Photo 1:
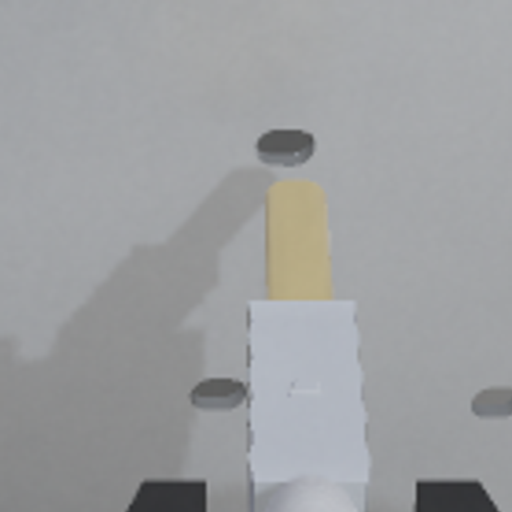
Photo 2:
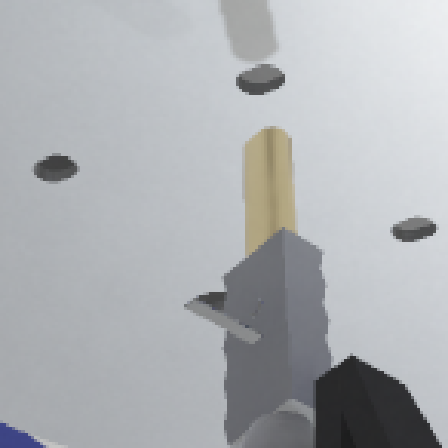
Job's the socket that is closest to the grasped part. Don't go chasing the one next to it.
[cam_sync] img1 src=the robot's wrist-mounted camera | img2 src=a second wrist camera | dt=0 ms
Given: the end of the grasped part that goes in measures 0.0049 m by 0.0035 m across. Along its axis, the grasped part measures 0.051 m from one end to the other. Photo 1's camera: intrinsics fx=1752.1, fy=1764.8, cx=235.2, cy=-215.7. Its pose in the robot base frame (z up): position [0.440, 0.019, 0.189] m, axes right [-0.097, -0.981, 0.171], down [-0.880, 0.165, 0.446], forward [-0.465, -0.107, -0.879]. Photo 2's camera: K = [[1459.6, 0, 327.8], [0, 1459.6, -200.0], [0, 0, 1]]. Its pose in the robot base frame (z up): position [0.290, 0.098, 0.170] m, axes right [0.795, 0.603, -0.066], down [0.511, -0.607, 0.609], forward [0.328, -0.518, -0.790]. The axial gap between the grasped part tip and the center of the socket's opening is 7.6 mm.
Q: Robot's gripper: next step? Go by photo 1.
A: Tilt the grasped part's rear end 9.2° right and 3.9° farther from the camera, pivoting on its tip. Twist it 12.1° clockwise, as seen from its rear end. Shift the grasped part 1 mm farther from the camera. Then guide it straight in.
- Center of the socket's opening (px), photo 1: (285, 147)
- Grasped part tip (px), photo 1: (295, 197)
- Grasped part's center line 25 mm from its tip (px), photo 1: (306, 439)
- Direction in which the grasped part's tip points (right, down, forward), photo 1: [0.00, -0.43, 0.90]
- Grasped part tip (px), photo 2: (267, 143)
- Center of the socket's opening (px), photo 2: (260, 80)
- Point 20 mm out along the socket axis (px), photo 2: (237, 254)
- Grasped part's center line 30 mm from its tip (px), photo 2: (280, 426)
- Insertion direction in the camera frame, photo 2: [0.07, -0.61, 0.79]
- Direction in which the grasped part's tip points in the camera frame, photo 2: [-0.07, -0.52, 0.85]
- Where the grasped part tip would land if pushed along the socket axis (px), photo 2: (274, 82)
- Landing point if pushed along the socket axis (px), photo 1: (277, 137)
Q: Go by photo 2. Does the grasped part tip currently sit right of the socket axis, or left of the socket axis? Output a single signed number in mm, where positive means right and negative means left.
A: +1
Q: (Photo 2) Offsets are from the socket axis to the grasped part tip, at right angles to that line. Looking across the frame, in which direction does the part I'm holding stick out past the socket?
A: To the right.
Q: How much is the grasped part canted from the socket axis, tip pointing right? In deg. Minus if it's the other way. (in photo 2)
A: -7.0
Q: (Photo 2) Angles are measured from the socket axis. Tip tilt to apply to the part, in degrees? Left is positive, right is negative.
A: -7.0°
